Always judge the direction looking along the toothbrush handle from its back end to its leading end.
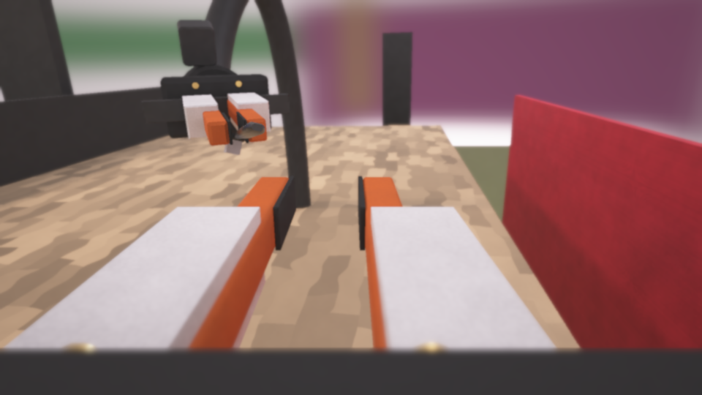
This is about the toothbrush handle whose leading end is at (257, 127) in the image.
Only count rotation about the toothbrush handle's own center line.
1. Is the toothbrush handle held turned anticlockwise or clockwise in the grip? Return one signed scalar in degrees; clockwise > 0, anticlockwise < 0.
-18
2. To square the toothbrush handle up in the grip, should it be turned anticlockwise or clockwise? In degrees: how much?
18° clockwise
